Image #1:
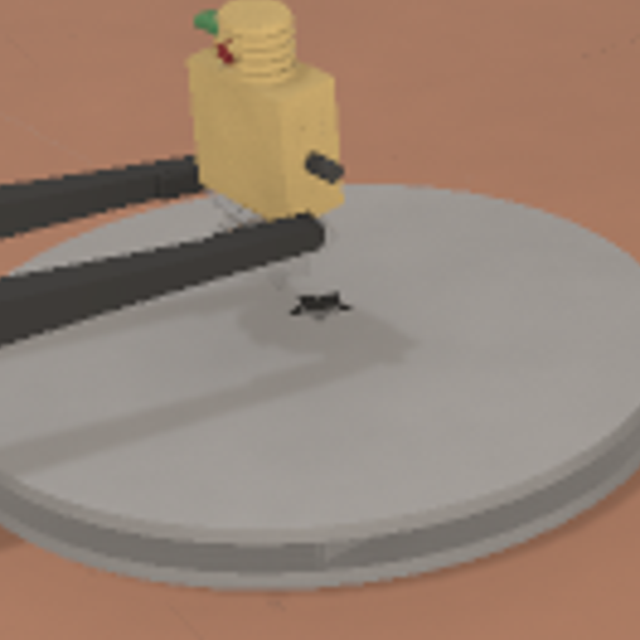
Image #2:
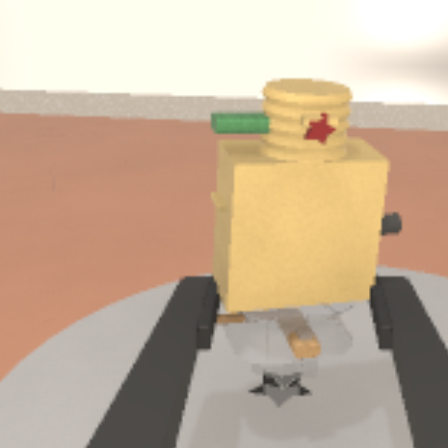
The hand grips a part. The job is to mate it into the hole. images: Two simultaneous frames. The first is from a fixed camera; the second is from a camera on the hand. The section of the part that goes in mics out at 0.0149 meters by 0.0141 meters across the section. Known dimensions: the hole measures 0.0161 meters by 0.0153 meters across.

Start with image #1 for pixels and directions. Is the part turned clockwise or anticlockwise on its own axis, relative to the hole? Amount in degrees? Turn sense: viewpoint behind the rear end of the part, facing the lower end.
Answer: 2° anticlockwise
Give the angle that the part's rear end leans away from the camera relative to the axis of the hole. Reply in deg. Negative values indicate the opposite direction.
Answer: -5
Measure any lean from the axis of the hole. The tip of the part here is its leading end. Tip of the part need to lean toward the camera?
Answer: Yes
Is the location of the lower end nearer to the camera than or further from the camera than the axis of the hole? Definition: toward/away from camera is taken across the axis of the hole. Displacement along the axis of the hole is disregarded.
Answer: nearer
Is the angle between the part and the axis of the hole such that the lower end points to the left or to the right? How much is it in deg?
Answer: 1° right
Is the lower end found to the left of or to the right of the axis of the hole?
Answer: left
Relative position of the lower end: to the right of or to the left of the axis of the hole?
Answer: left
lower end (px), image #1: (278,273)
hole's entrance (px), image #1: (319,306)
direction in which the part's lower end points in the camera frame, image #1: [0.05, 0.93, 0.37]
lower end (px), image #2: (283,369)
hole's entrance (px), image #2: (281,386)
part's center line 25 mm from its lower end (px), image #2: (292,270)
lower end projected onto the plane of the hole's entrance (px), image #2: (284,411)
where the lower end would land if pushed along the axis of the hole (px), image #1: (280,317)
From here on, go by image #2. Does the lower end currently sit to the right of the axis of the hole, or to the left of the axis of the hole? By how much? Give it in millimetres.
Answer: 0.7 mm right
